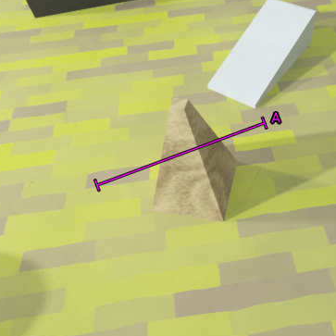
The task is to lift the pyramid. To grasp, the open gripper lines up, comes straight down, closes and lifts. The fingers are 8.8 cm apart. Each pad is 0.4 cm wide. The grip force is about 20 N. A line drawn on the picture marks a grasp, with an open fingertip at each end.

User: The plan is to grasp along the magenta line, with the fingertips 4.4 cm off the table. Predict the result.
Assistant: It slips out as the fingers close.
